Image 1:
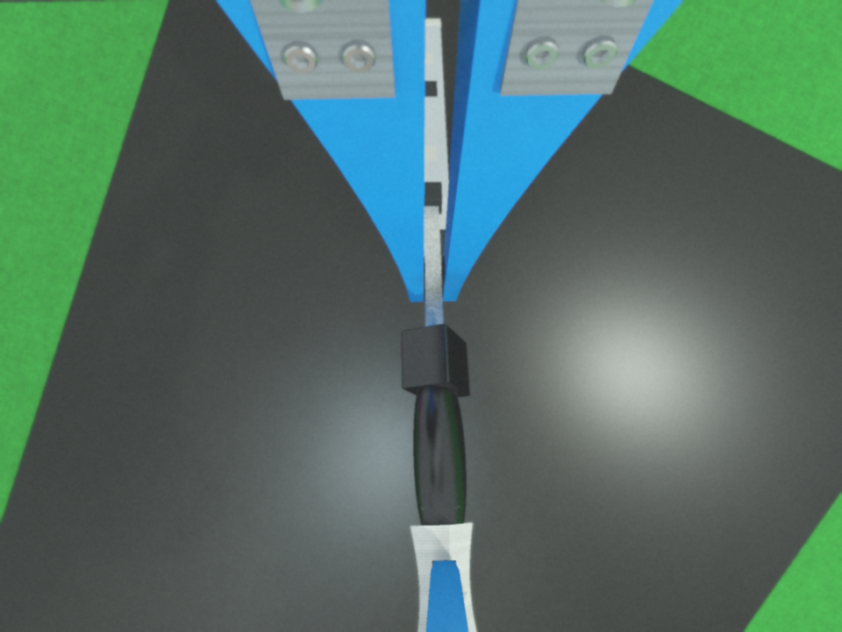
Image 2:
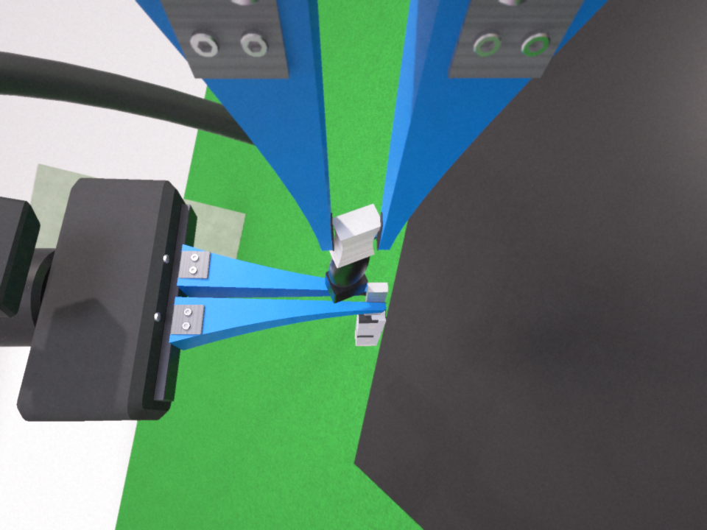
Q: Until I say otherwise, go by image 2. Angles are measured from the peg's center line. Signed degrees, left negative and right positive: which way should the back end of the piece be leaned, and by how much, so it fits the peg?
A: -4°
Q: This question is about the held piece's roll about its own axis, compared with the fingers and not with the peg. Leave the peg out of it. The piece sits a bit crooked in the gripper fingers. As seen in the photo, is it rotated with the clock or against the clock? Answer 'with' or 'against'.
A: against
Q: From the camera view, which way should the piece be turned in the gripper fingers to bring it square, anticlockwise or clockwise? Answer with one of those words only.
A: clockwise
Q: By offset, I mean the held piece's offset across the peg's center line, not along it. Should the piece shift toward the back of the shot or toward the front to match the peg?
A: Toward the back
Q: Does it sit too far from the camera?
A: No.
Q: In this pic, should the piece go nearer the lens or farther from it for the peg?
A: Farther
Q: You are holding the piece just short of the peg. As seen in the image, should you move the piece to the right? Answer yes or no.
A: Yes
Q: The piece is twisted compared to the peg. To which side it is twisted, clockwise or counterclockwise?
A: Counterclockwise
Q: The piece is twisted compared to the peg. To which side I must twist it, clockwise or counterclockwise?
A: Clockwise
